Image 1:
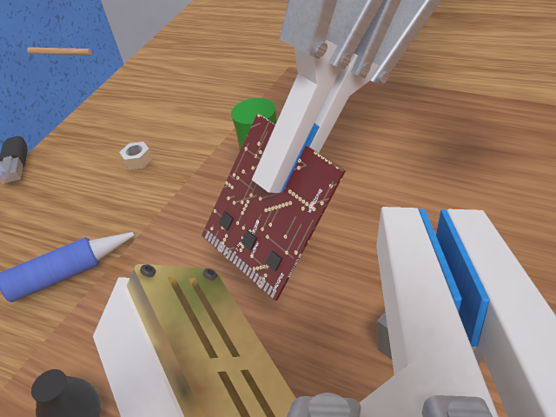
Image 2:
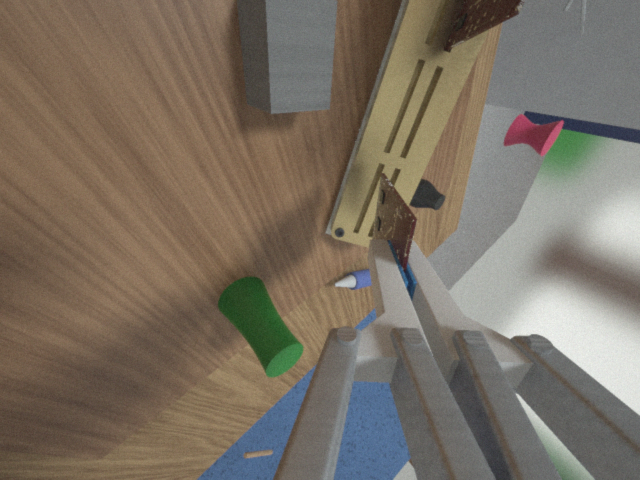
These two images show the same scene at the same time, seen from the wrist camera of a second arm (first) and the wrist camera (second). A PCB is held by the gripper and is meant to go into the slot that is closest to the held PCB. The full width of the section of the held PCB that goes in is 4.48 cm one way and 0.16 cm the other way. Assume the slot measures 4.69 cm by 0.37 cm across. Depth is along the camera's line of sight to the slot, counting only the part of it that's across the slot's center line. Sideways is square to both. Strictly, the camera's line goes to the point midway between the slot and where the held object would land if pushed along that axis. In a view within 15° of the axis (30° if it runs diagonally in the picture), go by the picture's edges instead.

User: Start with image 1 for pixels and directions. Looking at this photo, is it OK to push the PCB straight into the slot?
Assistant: No. Swing the PCB's rear end 3.6 deg nearer to the camera, pivoting on its leading end. Twist it 15.1 deg clockwise, as seen from its rear end. Then push it straight in.
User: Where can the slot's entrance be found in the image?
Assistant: [212, 314]
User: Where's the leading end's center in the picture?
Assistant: [237, 266]
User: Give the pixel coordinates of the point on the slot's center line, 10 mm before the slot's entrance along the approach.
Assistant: [222, 296]
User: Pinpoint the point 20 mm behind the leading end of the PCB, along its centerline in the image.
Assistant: [258, 224]
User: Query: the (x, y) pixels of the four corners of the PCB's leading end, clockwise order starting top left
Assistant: [201, 236], [204, 236], [276, 300], [274, 300]
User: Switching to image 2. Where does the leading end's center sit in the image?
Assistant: [376, 214]
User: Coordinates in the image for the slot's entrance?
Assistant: [368, 200]
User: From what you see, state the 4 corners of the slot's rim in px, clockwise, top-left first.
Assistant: [379, 162], [385, 164], [358, 233], [352, 232]
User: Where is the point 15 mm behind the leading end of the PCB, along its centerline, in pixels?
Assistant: [381, 226]
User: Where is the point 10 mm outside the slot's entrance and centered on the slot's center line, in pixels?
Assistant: [370, 205]
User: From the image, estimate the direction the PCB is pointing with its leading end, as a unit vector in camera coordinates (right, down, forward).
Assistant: [0.03, -0.48, 0.87]
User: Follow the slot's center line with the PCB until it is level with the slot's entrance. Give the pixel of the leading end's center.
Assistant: [368, 200]
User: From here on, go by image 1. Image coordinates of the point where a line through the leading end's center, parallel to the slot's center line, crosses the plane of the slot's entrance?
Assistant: [211, 314]
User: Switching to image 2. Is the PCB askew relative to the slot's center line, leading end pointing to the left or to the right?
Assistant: right
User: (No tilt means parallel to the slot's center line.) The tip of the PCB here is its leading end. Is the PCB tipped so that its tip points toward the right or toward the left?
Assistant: Its tip points toward the right.
